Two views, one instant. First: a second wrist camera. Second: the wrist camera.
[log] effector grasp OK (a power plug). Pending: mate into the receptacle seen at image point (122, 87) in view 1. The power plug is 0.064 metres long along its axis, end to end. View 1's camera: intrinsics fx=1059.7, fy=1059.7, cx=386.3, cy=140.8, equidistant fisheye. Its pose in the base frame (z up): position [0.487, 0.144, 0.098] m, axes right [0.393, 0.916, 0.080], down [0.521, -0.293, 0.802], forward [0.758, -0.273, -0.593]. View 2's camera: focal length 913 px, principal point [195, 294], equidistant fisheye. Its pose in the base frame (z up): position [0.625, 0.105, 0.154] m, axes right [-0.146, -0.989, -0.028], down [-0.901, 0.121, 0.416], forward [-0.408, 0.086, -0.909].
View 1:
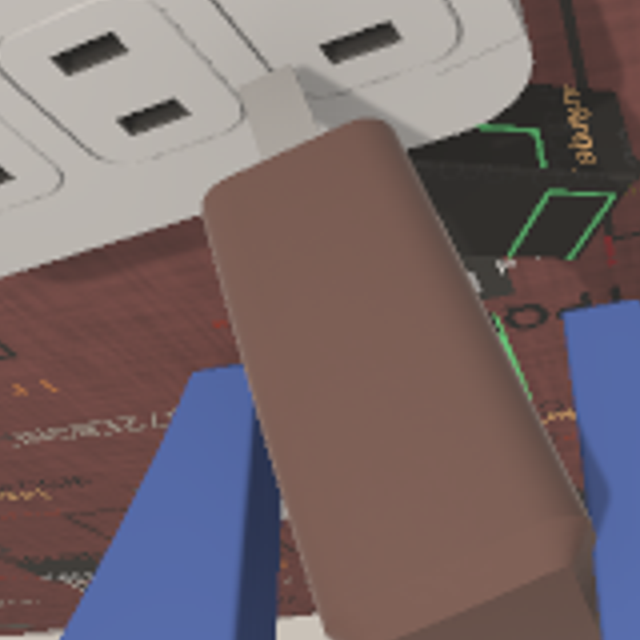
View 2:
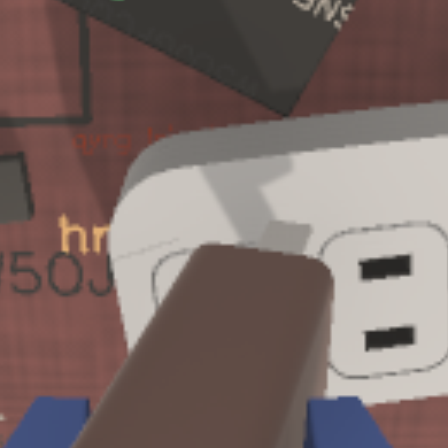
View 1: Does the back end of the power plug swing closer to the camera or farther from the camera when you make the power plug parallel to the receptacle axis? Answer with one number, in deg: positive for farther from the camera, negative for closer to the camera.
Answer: 14

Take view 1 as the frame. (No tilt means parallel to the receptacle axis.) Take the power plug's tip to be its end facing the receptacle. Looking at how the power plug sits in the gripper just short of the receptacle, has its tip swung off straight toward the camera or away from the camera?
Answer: Its tip has swung 14° away from the camera.

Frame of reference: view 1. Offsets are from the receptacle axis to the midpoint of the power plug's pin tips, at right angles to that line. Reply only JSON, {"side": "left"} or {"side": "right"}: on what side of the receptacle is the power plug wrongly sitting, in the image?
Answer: {"side": "right"}

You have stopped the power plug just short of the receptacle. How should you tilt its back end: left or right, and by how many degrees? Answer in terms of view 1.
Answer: Left, 11°

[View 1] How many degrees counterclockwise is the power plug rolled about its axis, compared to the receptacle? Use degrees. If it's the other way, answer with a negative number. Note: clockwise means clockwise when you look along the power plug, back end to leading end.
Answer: -9

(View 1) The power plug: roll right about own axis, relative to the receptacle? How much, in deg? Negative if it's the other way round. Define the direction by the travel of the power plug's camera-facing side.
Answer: 9
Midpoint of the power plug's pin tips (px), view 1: [285, 118]
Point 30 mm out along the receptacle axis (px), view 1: [103, 328]
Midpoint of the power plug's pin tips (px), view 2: [289, 261]
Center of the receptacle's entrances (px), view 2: [388, 303]
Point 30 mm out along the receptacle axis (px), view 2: [423, 399]
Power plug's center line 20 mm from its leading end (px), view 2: [258, 334]
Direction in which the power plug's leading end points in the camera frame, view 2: [0.30, -0.52, 0.80]
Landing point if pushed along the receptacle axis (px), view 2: [288, 254]
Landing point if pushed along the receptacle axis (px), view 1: [285, 97]

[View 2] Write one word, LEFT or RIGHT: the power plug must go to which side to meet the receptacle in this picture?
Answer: RIGHT

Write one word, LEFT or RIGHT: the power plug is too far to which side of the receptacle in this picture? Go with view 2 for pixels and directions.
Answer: LEFT
